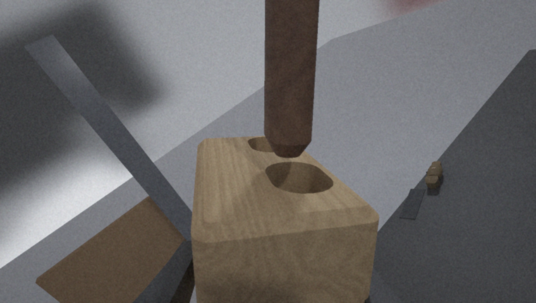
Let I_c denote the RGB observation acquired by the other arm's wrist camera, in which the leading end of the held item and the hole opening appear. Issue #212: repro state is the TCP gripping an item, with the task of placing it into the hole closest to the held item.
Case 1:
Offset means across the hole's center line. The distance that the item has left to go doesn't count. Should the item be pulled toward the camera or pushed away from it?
pulled
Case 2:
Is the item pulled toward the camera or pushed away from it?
pushed
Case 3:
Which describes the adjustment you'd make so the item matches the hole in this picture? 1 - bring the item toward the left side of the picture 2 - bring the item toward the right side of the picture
2
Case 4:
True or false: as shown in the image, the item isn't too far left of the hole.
False
